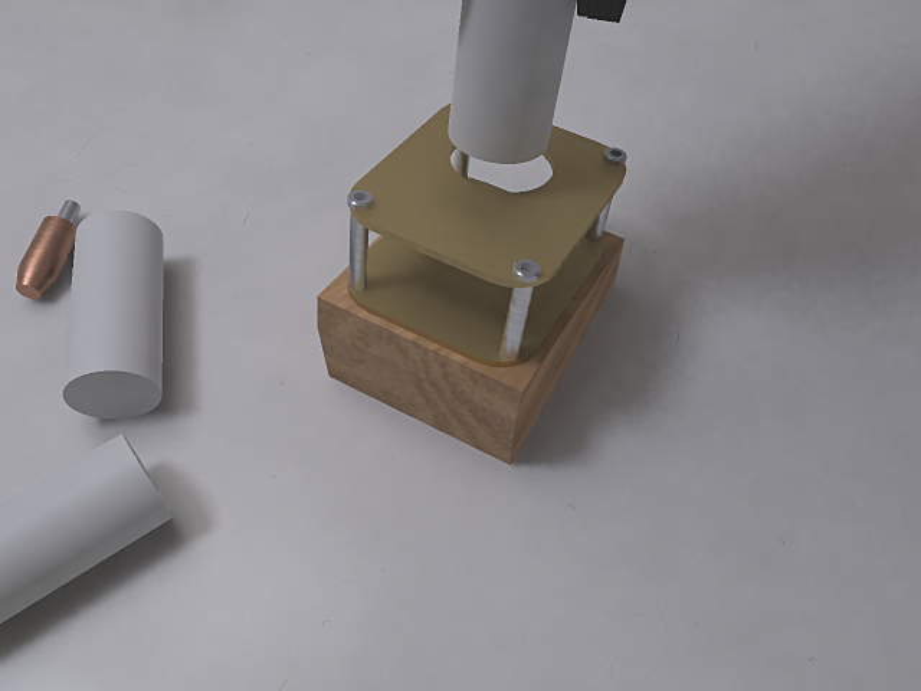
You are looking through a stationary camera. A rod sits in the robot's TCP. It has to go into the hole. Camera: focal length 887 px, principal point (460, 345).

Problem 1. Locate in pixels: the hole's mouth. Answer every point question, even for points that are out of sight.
(502, 160)
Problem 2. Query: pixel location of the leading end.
(498, 135)
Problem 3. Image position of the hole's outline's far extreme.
(506, 132)
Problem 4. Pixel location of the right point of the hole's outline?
(553, 168)
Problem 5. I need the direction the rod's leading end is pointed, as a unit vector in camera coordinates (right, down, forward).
[-0.11, 0.71, 0.70]
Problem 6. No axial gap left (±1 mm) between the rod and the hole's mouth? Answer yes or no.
no
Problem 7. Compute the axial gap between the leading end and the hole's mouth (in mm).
11.2
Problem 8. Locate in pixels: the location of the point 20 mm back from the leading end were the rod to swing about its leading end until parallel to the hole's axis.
(509, 65)
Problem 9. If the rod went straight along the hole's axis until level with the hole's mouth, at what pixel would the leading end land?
(492, 170)
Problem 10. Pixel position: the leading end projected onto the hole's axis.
(507, 125)
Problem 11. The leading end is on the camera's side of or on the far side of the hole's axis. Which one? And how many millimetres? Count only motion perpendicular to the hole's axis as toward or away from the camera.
5.6 mm to the camera's side
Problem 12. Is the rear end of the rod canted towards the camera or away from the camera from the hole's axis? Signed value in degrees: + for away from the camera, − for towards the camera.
0.9
